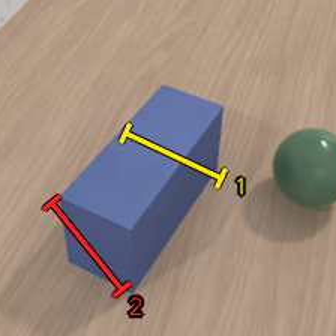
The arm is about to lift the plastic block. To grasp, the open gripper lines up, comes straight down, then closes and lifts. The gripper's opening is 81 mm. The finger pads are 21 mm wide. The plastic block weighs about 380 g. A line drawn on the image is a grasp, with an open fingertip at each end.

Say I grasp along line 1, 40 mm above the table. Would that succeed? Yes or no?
Yes
